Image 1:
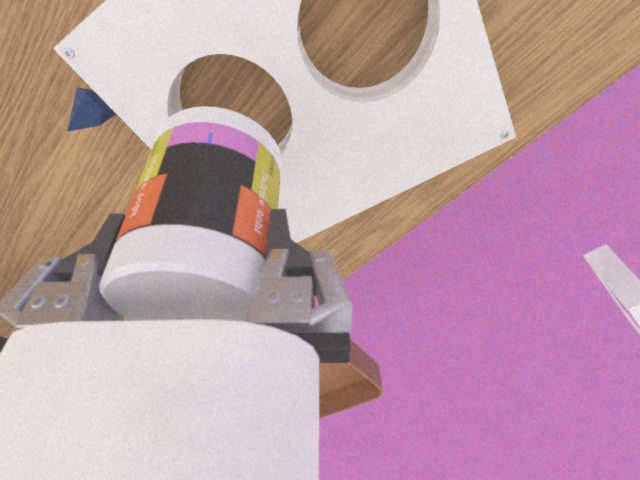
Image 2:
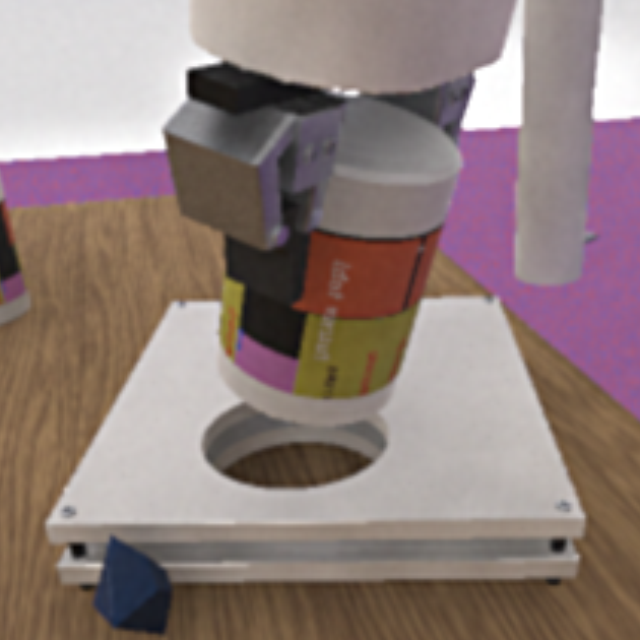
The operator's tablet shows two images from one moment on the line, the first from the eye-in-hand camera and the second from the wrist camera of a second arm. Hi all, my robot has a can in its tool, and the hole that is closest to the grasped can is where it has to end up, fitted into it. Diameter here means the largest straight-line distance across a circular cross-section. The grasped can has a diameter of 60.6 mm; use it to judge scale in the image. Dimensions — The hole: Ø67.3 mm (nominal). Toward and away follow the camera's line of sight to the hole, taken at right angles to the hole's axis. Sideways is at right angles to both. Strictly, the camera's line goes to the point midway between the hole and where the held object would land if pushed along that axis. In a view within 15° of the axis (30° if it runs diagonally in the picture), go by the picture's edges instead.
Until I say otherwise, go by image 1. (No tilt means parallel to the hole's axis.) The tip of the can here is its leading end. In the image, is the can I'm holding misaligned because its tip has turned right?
No

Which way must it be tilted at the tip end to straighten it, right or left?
right

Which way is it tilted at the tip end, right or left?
left

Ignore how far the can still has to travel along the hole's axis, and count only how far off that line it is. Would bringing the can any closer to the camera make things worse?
No

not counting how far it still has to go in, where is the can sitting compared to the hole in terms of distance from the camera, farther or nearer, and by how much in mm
farther, 6.5 mm

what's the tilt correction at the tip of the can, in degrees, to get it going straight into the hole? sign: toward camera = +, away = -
-14°

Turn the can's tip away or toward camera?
away

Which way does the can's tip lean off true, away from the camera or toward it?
Toward

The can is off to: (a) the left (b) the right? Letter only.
b

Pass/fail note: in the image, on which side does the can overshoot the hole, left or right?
Right

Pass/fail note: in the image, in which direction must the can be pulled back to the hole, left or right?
Left
